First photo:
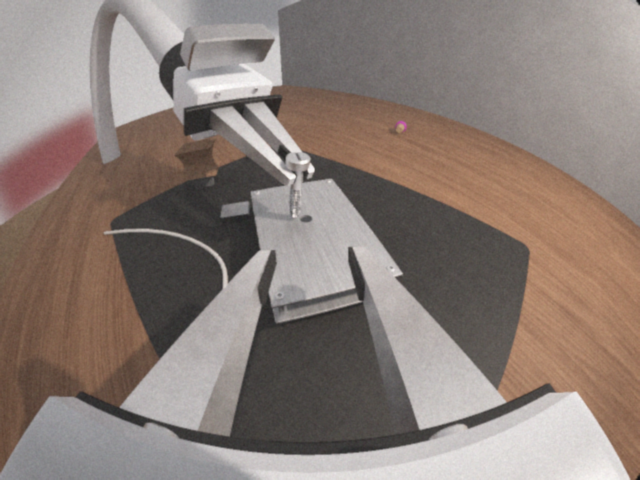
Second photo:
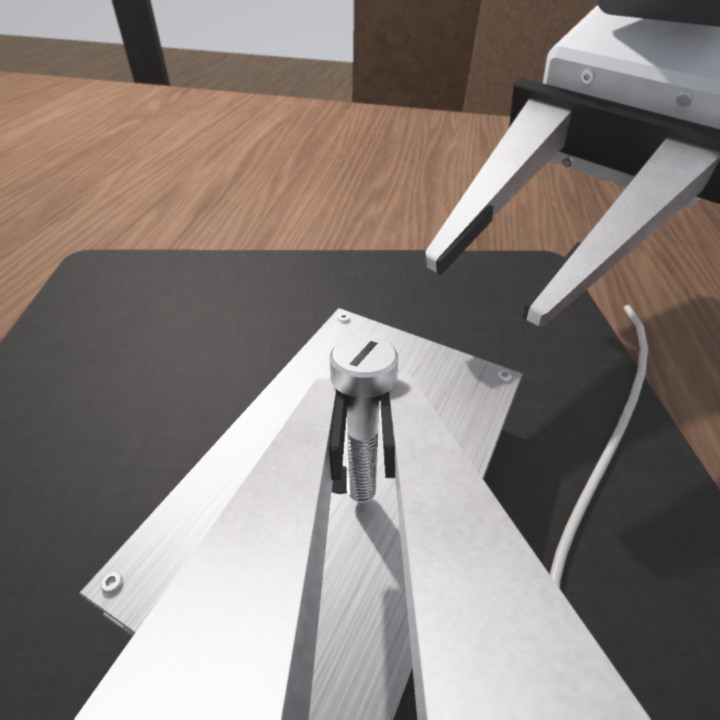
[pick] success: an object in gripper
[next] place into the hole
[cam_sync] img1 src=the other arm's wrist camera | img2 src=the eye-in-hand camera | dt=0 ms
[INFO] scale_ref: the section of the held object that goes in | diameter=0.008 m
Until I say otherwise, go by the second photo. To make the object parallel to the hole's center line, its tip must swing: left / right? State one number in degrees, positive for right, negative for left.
-1
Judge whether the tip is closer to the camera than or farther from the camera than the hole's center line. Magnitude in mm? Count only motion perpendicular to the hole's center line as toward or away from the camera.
6.0 mm closer
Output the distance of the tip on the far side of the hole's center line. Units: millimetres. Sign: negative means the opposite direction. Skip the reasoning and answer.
-6.0
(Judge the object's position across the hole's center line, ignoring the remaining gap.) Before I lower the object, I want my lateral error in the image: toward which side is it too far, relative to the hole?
The right.
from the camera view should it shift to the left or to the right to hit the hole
to the left
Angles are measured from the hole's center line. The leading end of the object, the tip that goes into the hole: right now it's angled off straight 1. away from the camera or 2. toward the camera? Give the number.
2
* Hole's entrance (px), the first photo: (306, 218)
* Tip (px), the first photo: (294, 214)
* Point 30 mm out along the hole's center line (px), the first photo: (304, 182)
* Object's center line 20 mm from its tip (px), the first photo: (295, 191)
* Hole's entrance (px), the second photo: (340, 479)
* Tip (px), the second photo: (361, 491)
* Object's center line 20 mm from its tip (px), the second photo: (362, 440)
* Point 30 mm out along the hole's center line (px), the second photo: (340, 415)
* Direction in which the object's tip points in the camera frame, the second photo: [-0.01, 0.81, 0.58]
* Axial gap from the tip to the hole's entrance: 4.1 mm
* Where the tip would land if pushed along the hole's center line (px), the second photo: (361, 499)
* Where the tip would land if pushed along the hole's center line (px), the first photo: (294, 218)
